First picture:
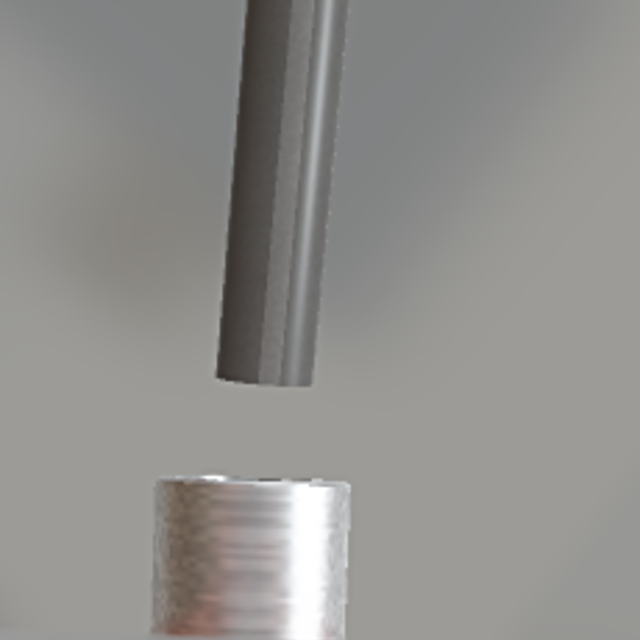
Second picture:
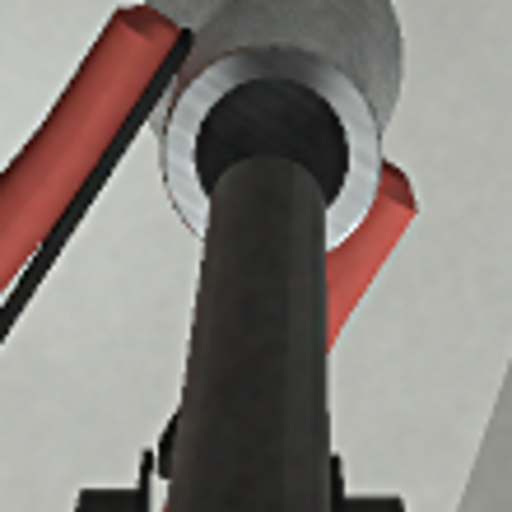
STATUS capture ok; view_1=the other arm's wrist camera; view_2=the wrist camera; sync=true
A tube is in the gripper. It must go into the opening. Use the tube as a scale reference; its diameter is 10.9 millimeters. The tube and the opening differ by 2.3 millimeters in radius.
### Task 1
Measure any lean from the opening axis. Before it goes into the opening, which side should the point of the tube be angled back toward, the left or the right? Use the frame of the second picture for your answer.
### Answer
It should be angled back toward the left.
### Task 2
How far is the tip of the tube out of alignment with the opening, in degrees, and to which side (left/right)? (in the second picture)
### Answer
1.9 degrees, right
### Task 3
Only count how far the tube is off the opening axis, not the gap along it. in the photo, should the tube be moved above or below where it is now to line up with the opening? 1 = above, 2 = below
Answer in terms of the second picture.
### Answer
1
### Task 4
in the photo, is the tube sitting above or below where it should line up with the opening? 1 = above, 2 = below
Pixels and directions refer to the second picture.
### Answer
2
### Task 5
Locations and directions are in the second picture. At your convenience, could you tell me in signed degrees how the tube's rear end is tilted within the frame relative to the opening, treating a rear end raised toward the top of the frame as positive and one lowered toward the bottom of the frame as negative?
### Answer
-8.8°
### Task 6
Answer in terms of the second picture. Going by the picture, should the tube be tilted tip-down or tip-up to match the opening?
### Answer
tip-down
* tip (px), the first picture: (263, 380)
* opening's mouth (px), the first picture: (252, 479)
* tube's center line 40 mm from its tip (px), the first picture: (297, 4)
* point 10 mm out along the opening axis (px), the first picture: (255, 391)
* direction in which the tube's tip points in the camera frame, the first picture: [-0.08, 0.98, 0.20]
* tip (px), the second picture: (267, 210)
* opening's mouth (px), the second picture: (271, 155)
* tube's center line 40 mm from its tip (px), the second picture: (251, 455)
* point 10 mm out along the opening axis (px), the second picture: (272, 181)
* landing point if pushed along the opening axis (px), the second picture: (266, 180)
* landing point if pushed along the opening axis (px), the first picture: (260, 479)
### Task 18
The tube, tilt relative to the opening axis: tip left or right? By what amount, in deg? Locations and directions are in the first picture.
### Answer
left, 3.1 degrees
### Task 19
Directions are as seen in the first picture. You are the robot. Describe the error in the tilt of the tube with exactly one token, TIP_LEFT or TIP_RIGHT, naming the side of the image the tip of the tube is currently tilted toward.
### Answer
TIP_LEFT
